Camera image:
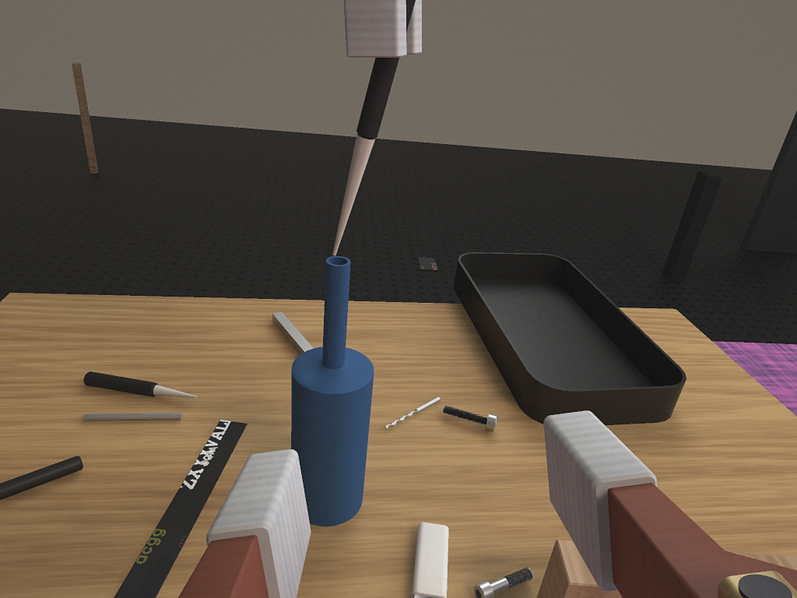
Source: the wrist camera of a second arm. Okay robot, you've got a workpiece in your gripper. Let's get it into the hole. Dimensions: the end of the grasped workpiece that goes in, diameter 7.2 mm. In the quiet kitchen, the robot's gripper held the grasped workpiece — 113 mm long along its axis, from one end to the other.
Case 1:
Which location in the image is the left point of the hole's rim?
x=329, y=260

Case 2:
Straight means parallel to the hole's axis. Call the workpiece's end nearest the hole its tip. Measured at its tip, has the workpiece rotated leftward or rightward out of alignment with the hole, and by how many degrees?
Leftward, 11°

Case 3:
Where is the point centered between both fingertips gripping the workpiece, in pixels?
x=385, y=55

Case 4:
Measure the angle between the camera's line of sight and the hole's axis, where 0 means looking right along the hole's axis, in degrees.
66

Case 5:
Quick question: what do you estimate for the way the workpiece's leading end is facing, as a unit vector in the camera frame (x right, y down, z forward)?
[-0.29, 0.82, 0.50]

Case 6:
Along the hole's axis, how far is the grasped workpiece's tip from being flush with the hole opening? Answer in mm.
4 mm

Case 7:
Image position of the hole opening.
x=338, y=261

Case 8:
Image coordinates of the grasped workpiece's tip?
x=334, y=254

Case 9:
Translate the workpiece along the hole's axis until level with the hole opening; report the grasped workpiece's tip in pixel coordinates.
x=333, y=262

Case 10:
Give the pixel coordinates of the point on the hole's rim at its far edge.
x=338, y=257

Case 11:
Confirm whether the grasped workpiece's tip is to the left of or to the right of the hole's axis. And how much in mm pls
2 mm left

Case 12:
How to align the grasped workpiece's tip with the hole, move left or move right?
Right

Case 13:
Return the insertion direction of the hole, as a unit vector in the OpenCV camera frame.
[-0.10, 0.88, 0.47]

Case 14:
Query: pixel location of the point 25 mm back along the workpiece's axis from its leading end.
x=348, y=202

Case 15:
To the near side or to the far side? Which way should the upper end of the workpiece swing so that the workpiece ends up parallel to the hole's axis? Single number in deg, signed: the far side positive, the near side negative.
4

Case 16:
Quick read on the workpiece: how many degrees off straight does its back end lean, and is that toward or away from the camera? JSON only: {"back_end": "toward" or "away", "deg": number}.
{"back_end": "toward", "deg": 4}
